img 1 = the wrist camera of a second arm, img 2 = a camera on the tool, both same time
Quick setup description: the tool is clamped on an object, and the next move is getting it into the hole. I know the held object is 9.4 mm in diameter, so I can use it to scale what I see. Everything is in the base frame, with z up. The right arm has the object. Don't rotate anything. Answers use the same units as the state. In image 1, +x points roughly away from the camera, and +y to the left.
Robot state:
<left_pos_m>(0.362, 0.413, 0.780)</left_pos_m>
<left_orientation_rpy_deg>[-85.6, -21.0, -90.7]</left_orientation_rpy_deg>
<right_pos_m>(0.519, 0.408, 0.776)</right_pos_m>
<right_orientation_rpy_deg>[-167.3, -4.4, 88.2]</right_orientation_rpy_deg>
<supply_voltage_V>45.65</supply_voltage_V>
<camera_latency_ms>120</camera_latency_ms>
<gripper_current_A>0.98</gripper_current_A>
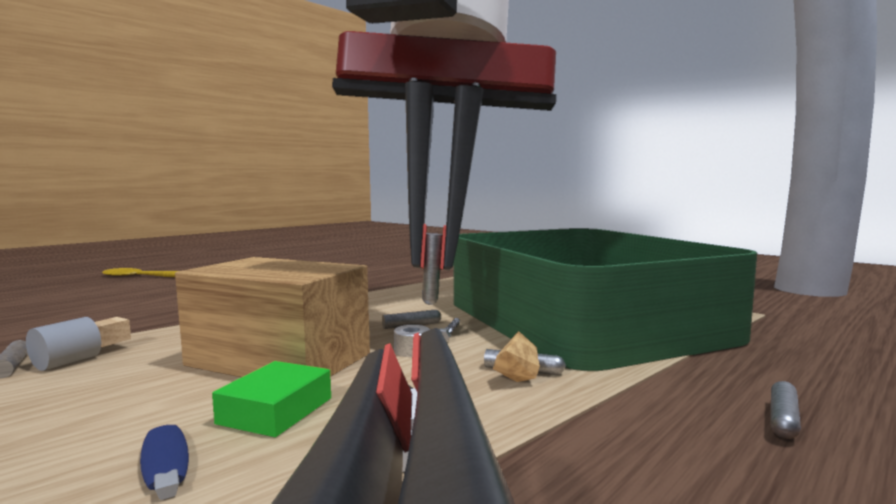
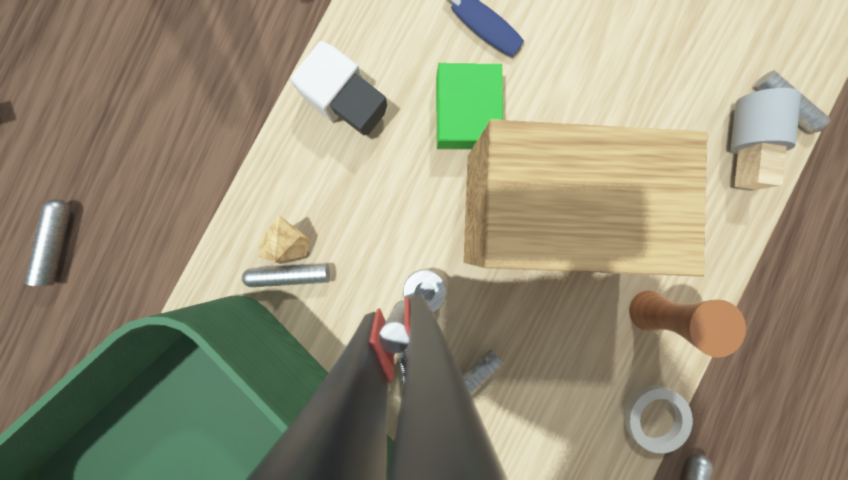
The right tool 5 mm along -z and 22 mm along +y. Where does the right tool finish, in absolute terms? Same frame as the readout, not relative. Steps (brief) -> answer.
Now at (0.519, 0.408, 0.776)
Move by (0.000, 0.022, -0.005)
x: 0.519 + 0.000 = 0.519
y: 0.408 + 0.022 = 0.430
z: 0.776 - 0.005 = 0.771
Answer: (0.519, 0.430, 0.771)
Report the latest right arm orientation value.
[-167.3, -4.4, 88.2]
